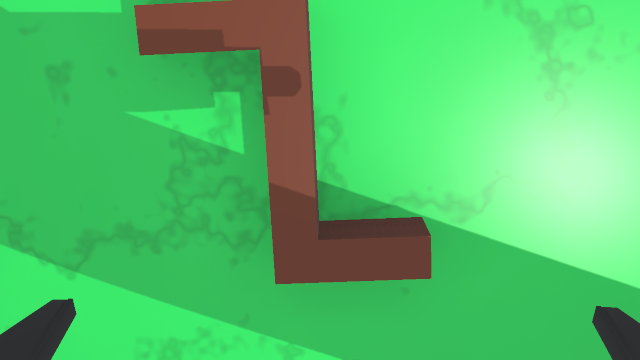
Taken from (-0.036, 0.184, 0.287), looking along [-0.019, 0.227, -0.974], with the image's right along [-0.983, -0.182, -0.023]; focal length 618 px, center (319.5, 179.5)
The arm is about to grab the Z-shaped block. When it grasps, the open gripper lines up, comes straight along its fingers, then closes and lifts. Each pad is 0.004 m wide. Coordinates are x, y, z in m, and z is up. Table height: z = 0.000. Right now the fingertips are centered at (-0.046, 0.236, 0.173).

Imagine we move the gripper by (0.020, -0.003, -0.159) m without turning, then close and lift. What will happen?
It's held firmly, and lifts cleanly.

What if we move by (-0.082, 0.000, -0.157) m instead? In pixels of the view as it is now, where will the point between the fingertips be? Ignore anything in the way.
(511, 191)

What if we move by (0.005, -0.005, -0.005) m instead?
(311, 269)
